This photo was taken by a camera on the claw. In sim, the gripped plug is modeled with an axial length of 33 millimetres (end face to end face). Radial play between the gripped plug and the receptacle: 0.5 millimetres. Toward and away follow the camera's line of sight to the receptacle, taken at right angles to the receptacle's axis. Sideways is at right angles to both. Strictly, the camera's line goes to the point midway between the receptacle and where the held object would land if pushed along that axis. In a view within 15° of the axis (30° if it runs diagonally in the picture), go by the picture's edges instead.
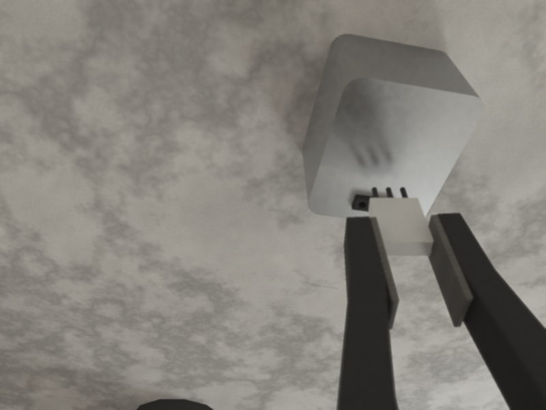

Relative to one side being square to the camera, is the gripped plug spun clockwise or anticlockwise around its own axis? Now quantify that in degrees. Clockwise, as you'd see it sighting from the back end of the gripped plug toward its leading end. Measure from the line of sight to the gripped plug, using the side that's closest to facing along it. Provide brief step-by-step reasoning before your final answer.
Across its leading end, its midline runs from (371, 189) to (405, 189)
Square to the camera, that would run from (372, 193) to (404, 184)
So it's rolled about 19° clockwise
=> clockwise, 19°
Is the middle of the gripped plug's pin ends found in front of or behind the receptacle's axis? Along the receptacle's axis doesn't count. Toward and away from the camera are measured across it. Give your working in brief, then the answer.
Leading end at (388, 189), receptacle at (374, 207)
Gap along the axis ≈ 2.7 mm
Pushed straight in, it lands at (386, 184)
Its miss has a component of 18.1 px toward the viewer
Scale that way ≈ 1.95 px/mm
Offset = 18.1 / 1.95 = 9.3 mm
=> in front
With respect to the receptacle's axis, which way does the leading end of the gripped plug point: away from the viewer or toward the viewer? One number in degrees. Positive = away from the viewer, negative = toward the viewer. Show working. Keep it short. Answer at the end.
If it were straight, the gripped plug would be seen about 42° from end-on
It's seen about 35° from end-on
Its back end leans 42 - 35 = 7° toward the viewer, so its leading end points away from the viewer
=> 7
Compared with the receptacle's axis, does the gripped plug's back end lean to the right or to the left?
left
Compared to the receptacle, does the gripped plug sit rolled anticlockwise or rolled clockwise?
anticlockwise
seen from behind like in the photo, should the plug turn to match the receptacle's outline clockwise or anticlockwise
clockwise
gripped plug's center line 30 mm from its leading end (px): (403, 242)
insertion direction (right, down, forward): [-0.02, -0.66, 0.75]
